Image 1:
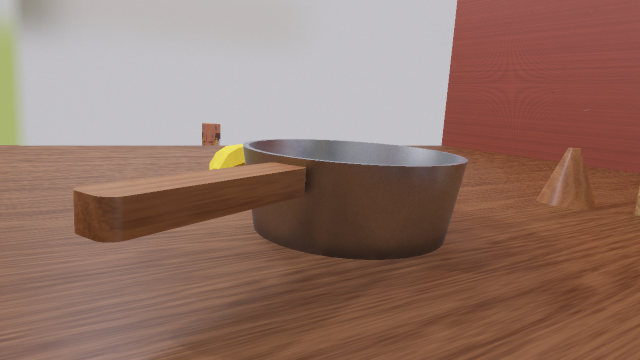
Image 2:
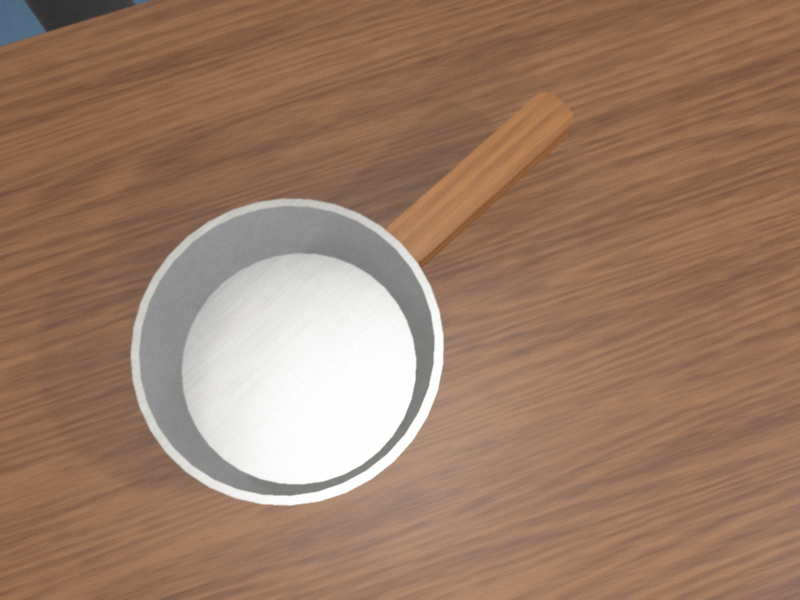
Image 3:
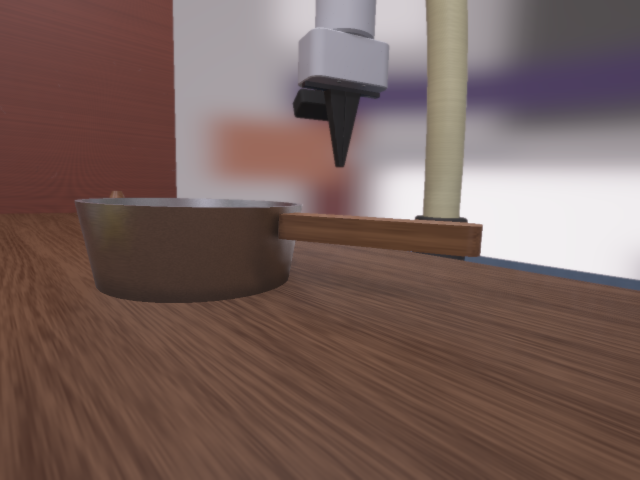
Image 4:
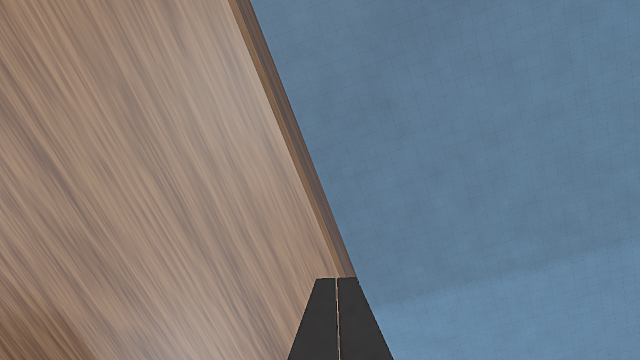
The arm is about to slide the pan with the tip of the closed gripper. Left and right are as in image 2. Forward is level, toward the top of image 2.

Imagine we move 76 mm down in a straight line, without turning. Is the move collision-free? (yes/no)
yes
